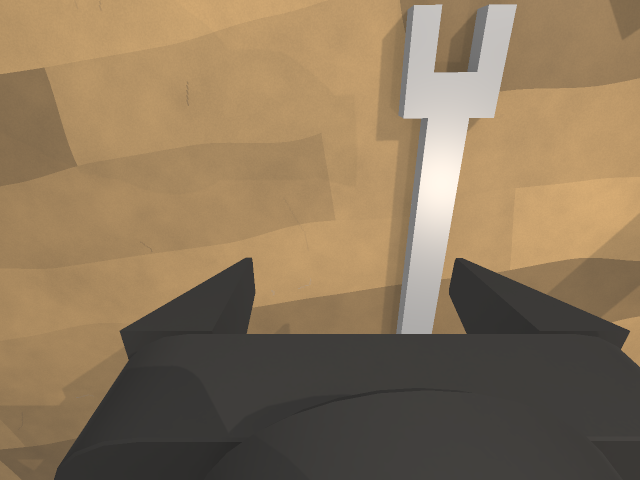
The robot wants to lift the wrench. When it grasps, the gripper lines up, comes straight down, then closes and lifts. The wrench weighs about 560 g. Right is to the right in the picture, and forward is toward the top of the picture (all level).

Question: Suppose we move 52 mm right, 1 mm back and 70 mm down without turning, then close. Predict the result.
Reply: It's held firmly, and lifts cleanly.
